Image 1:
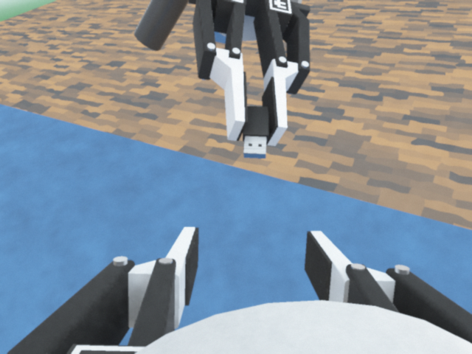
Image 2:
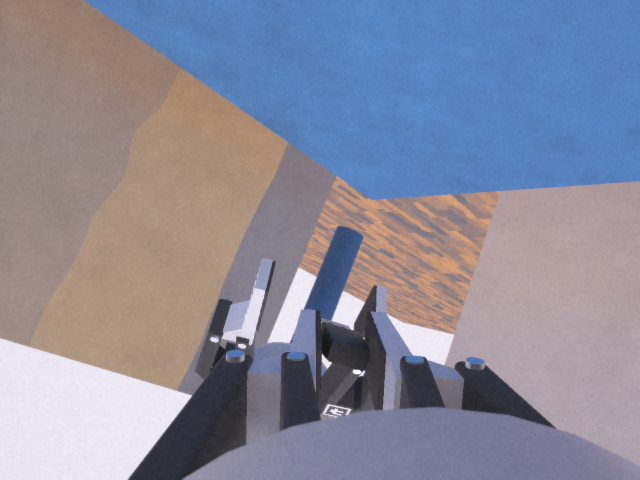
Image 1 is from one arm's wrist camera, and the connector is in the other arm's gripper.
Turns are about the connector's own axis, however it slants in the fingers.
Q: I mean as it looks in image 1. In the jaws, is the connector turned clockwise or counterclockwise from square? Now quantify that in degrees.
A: counterclockwise, 16°
